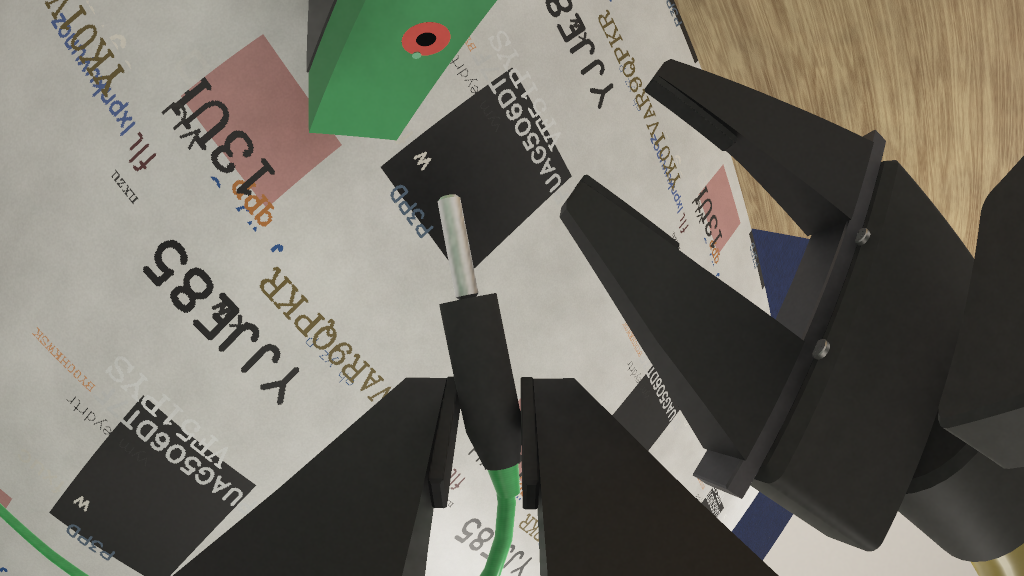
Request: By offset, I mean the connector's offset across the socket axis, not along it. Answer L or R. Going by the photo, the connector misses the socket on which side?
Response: L
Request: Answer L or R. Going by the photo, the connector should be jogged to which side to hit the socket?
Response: R
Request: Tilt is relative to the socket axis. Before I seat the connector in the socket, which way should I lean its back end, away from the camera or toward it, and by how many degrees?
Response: Toward the camera, by 13 degrees.
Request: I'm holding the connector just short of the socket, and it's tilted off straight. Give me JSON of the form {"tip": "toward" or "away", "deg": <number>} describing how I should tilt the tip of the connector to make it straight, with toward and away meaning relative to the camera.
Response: {"tip": "away", "deg": 13}
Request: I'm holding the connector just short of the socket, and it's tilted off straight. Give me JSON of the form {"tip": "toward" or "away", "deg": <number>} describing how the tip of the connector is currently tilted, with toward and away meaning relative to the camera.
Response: {"tip": "toward", "deg": 13}
